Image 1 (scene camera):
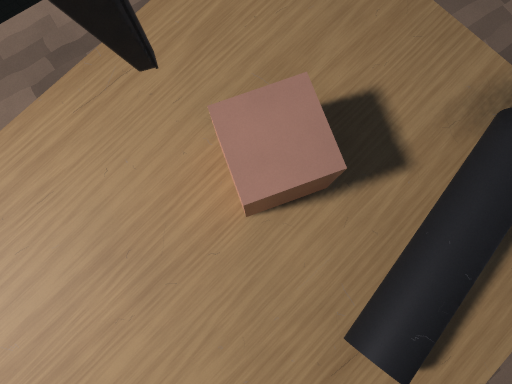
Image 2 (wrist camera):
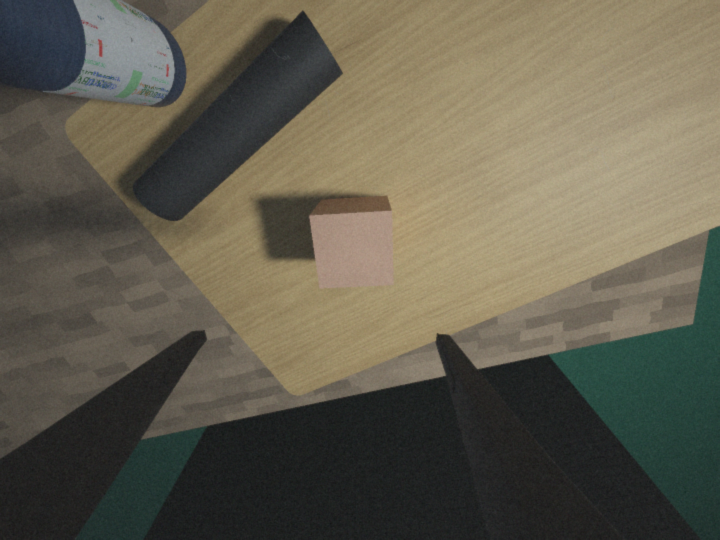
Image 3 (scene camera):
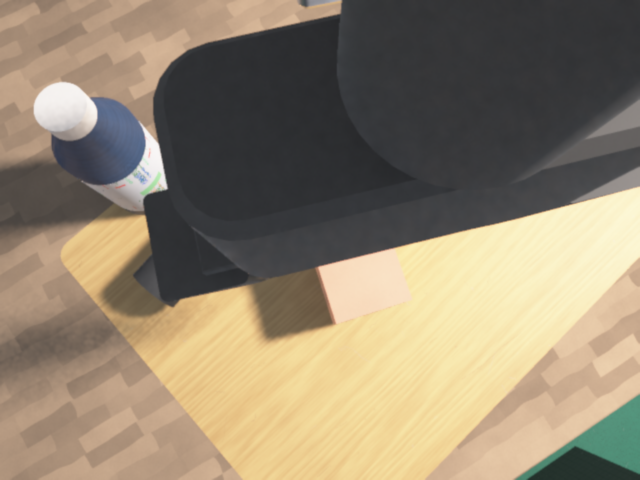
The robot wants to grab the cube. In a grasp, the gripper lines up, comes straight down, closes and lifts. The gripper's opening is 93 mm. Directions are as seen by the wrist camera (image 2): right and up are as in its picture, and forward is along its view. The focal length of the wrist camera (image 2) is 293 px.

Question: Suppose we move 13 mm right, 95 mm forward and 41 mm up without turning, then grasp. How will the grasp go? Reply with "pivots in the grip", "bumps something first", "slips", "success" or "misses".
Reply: success
